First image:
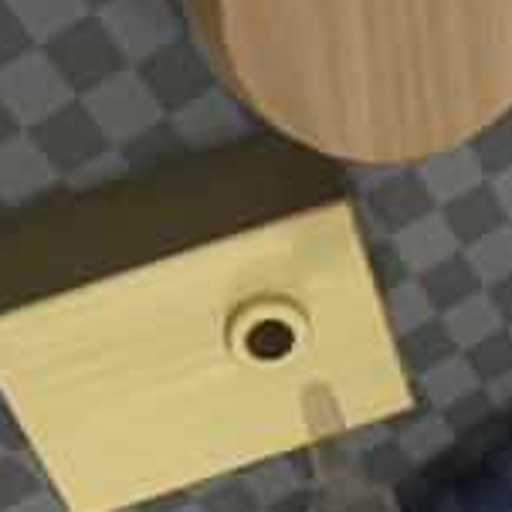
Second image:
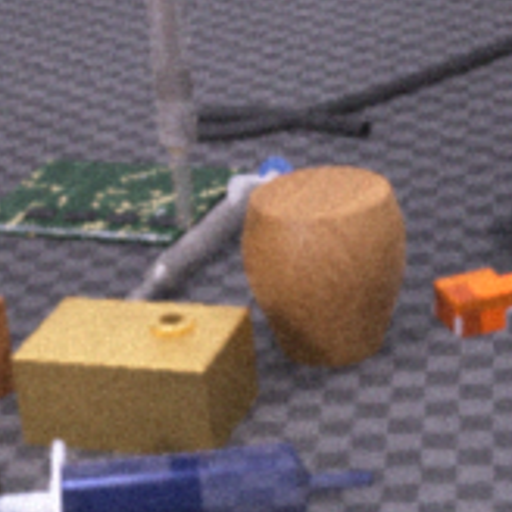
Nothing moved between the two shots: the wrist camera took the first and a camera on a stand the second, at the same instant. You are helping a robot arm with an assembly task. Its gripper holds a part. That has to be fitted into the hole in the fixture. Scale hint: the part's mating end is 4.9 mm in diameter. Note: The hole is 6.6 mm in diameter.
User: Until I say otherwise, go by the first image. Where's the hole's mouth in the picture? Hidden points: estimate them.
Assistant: [269, 340]
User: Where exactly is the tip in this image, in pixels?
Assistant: [316, 396]
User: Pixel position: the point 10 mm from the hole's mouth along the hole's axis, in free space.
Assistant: [282, 385]
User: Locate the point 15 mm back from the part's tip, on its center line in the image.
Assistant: [339, 471]
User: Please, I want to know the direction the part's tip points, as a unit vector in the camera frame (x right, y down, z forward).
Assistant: [-0.24, -0.60, 0.77]
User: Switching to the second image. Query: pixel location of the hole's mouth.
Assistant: [171, 319]
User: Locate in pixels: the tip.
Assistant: [185, 226]
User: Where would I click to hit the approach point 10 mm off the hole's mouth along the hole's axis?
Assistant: [167, 281]
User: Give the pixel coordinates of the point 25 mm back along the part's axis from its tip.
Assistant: [177, 127]
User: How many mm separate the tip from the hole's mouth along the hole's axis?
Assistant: 22.2 mm
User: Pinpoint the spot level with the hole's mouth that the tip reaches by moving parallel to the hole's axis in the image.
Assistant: [195, 309]
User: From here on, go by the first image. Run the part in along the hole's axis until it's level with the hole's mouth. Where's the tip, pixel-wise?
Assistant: [285, 293]
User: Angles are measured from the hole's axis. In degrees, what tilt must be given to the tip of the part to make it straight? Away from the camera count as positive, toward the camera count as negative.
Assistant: -3.0°
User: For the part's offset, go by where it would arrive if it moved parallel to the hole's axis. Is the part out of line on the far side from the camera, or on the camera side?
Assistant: On the camera side, 6.2 mm.
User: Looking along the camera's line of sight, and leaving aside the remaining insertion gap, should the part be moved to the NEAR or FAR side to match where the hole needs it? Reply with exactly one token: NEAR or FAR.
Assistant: FAR
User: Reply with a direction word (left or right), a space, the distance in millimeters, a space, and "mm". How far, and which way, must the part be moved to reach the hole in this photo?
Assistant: left 3.5 mm
